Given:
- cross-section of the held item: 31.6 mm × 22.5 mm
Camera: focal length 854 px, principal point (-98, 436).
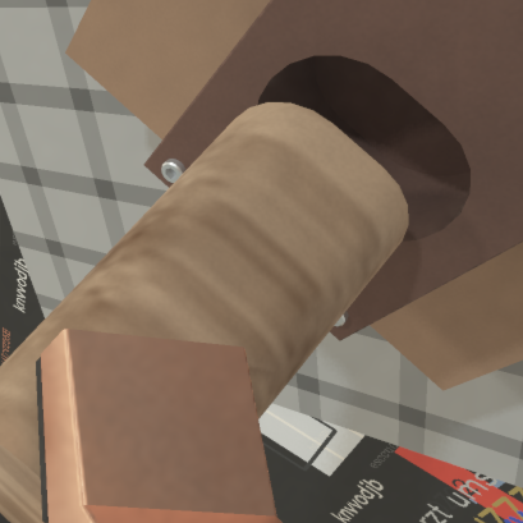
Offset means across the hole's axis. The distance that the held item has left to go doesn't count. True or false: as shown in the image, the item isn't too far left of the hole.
False
